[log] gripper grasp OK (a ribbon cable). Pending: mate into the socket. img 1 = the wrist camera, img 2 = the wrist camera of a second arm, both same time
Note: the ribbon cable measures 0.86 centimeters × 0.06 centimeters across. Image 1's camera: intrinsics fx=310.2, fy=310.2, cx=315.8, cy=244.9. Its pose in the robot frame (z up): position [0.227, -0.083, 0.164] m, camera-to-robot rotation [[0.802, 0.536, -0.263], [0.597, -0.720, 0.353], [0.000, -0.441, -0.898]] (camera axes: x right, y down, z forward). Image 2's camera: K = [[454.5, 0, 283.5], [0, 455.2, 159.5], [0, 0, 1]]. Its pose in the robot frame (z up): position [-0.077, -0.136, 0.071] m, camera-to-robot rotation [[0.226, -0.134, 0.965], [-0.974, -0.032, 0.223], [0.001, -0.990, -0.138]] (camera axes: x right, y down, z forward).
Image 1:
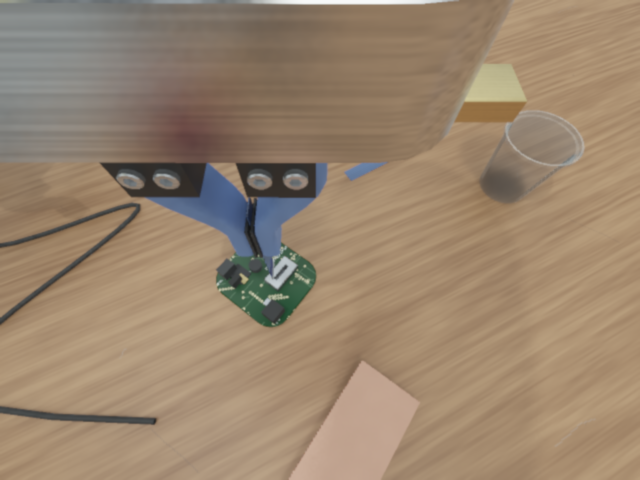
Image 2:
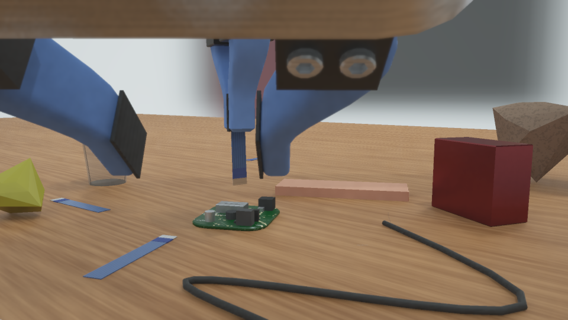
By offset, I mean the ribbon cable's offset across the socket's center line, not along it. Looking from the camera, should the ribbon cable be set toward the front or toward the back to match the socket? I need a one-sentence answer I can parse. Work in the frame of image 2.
It should be set toward the back.
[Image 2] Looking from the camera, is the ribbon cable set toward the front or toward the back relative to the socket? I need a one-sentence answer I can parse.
It is set toward the front.
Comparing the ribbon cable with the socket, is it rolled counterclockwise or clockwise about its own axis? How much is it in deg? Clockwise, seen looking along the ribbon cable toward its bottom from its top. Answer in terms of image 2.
Counterclockwise, 37°
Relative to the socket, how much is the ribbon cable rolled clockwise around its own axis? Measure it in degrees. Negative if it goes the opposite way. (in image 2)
-37
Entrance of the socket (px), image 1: (281, 272)
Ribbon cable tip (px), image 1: (273, 271)
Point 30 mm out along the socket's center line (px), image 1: (274, 247)
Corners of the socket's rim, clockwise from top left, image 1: (285, 264), (288, 266), (276, 280), (273, 277)
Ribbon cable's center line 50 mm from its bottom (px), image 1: (251, 216)
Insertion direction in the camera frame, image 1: [0.00, 0.44, 0.90]
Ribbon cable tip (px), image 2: (239, 184)
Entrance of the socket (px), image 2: (232, 203)
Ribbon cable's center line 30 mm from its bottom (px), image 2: (238, 134)
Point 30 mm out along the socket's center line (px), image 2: (231, 153)
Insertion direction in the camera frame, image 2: [0.00, 0.99, 0.14]
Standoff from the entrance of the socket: 11 mm
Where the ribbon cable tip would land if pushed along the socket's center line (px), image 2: (240, 203)
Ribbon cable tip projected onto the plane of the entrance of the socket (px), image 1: (275, 279)
